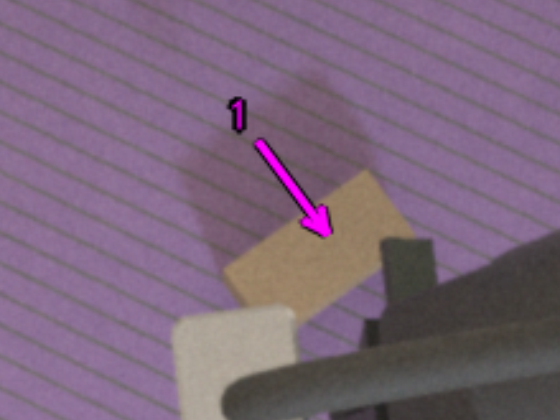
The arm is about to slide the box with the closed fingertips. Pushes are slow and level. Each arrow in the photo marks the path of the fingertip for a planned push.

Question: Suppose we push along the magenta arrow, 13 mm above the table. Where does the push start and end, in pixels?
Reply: From (259, 143) to (325, 231)

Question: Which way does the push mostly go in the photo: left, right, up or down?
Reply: down

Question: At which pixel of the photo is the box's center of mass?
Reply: (317, 259)

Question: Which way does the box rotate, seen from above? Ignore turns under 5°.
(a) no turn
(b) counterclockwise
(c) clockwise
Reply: c
